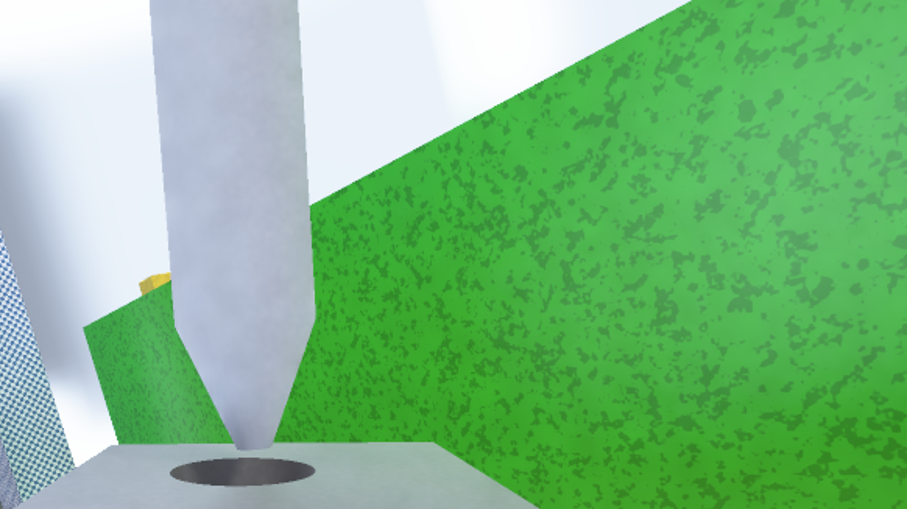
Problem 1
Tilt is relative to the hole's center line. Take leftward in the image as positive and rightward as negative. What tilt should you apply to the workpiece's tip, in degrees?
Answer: 3.1°

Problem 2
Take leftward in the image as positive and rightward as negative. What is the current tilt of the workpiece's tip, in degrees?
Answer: -3.1°

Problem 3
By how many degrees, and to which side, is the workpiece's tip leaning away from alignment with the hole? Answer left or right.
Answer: 3.1 degrees, right

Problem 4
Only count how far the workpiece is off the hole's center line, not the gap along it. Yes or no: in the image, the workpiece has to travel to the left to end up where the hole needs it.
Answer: Yes

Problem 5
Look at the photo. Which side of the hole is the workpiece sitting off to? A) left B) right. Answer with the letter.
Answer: B

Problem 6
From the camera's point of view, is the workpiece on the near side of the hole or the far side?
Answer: The far side.

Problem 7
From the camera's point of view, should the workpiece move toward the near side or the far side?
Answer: Toward the near side.

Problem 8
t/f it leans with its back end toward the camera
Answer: false
